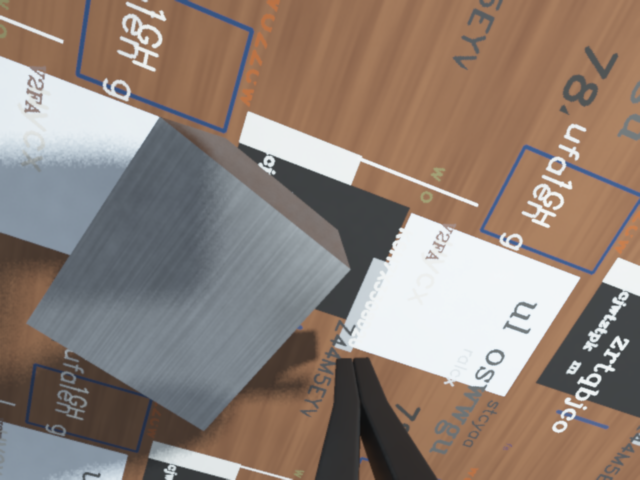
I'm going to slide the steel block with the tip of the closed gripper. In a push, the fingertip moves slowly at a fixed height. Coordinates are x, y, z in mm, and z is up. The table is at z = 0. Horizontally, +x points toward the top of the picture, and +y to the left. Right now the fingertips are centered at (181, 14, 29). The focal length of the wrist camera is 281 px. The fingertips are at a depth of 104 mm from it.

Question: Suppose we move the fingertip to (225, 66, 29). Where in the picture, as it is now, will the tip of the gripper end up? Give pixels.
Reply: (200, 263)

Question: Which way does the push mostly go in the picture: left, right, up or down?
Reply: left

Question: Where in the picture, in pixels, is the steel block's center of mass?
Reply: (216, 266)

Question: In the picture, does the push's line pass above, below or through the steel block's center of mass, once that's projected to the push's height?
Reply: Through it

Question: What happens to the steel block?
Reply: It slides along with almost no turn.

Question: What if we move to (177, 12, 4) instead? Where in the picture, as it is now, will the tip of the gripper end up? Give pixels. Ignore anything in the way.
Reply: (352, 344)

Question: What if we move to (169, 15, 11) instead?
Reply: (344, 369)
